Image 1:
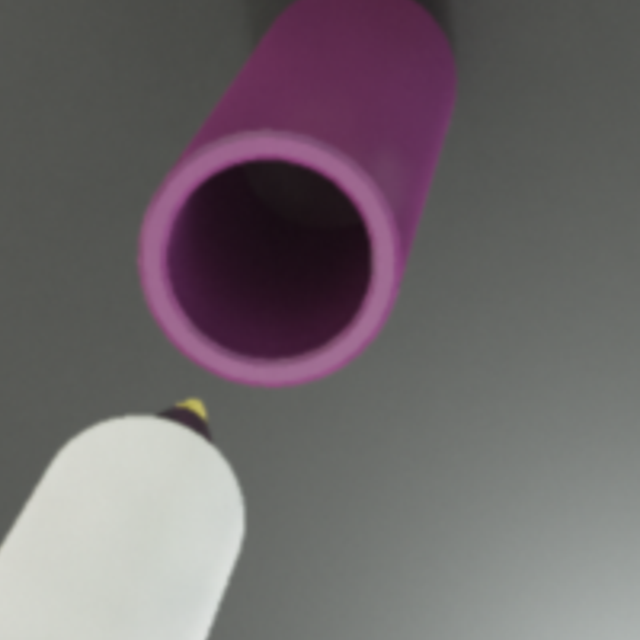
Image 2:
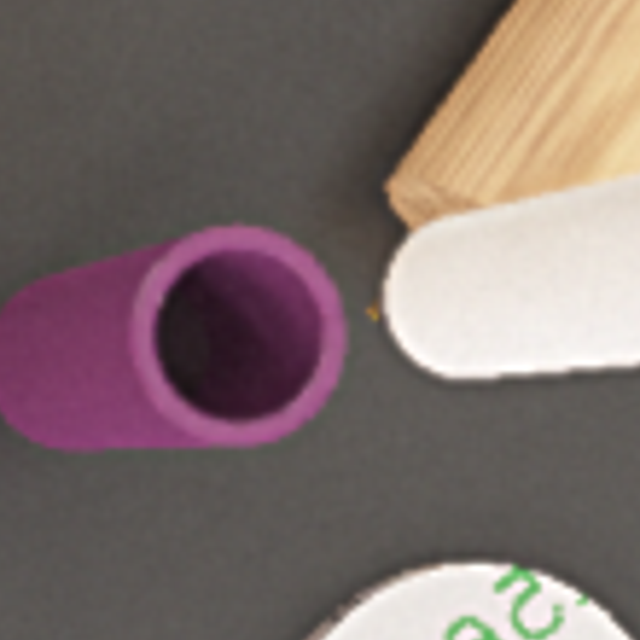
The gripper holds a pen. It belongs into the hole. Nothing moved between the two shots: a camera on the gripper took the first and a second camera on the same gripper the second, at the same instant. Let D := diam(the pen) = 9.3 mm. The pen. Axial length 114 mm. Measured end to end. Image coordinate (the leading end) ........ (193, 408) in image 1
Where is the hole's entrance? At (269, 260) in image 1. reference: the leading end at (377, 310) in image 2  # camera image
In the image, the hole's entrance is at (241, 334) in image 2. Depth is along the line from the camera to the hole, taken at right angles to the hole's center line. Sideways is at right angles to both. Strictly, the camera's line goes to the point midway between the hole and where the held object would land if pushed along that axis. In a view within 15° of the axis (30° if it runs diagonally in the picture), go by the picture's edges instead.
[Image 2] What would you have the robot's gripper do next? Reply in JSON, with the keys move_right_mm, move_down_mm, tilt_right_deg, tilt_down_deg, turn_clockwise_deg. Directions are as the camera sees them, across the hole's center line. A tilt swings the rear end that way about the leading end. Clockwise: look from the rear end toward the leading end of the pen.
{"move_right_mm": -0.3, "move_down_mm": 0.3, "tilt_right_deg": 0, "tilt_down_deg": 0, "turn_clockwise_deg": 0}
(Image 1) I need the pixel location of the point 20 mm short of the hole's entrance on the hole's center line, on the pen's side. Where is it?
(226, 348)
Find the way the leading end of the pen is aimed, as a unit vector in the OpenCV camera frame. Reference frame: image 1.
[0.01, -0.16, 0.99]
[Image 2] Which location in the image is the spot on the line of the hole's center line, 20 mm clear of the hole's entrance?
(317, 322)
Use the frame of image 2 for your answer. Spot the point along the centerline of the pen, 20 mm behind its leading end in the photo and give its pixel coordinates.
(480, 293)
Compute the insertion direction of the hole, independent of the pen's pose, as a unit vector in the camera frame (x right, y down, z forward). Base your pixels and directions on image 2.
[-0.40, 0.08, 0.91]
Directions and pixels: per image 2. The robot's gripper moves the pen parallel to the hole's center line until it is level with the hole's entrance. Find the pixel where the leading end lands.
(245, 331)
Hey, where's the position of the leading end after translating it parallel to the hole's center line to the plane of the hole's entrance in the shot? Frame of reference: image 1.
(268, 254)
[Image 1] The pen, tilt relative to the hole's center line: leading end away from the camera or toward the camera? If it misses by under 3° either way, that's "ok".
ok
